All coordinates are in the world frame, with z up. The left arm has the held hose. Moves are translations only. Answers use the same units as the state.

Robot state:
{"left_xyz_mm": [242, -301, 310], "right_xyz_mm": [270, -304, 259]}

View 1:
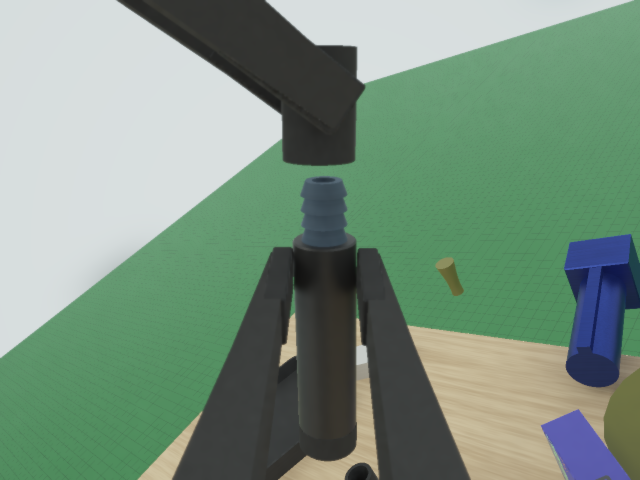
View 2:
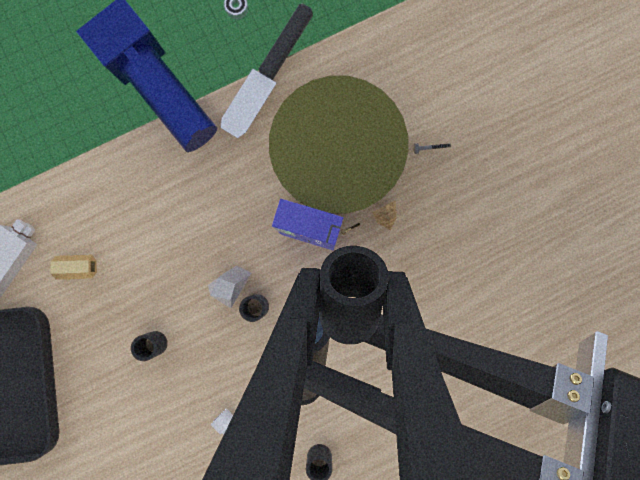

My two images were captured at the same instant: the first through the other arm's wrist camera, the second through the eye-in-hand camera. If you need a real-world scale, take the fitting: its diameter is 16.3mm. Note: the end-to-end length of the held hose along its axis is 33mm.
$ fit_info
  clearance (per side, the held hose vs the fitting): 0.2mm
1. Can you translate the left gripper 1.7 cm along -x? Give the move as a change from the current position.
[-17, 0, 0]
